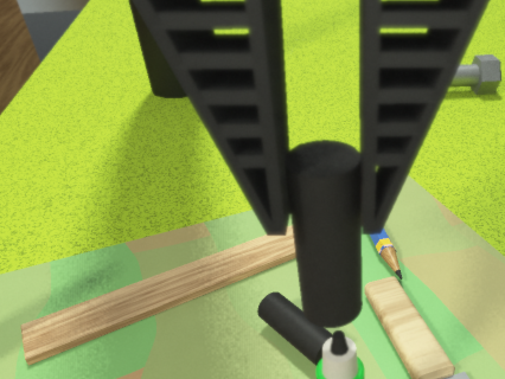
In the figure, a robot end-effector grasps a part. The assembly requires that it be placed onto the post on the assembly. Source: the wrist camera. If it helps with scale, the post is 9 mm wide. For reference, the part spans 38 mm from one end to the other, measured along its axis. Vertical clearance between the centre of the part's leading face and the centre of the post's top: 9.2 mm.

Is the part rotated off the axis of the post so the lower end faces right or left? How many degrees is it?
right, 0.7°
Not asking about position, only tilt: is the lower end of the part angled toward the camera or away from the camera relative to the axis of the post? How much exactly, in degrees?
away, 1.9°
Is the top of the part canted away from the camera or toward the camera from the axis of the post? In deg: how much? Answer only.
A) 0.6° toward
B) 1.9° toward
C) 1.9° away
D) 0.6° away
B
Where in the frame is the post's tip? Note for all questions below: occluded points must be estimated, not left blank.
[338, 334]
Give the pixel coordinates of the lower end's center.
[332, 305]
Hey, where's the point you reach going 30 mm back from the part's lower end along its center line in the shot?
[325, 195]
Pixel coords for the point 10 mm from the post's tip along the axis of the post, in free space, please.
[337, 303]
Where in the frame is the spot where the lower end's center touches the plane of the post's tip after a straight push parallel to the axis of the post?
[333, 333]
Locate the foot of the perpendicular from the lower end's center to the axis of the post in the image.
[337, 306]
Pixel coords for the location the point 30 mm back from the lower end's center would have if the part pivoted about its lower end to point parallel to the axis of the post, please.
[326, 192]
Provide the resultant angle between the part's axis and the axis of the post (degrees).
2.0°
